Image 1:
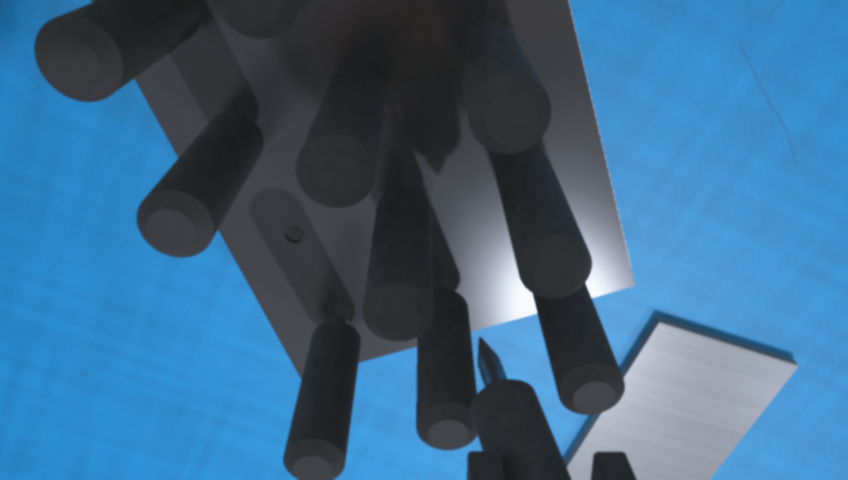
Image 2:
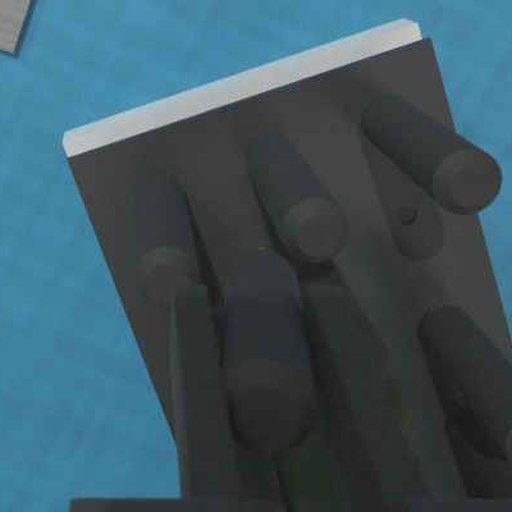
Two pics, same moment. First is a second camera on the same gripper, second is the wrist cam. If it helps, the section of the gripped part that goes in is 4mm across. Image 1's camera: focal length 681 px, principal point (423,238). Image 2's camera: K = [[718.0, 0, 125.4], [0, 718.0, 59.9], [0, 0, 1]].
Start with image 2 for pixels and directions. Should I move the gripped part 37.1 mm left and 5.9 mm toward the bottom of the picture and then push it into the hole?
Not yet. That move goes the wrong way. Swing the gripped part's back end 10° right and 6° toward the bottom of the picture, pivoting on its leading end. Move the gripped part 37.1 mm right and 5.9 mm toward the bottom of the picture. Then guide it straight in.

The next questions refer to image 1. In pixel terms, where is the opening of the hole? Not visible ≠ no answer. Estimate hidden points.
(294,234)

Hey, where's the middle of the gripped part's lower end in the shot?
(480,338)

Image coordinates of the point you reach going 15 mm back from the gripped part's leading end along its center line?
(502,401)

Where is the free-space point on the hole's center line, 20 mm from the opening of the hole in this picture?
(276,285)

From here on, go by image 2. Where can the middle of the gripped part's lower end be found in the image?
(260,249)

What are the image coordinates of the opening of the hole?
(406,215)

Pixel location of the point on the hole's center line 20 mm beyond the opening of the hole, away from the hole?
(447,258)

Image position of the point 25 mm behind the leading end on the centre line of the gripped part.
(262,309)

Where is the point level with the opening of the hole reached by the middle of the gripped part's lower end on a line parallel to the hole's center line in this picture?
(236,189)

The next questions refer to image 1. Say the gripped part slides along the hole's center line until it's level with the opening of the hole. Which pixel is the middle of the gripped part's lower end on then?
(470,258)

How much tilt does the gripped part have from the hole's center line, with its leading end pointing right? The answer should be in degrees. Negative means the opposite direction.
-11

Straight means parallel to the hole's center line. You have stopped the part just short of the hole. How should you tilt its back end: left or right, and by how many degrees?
Left, 11°
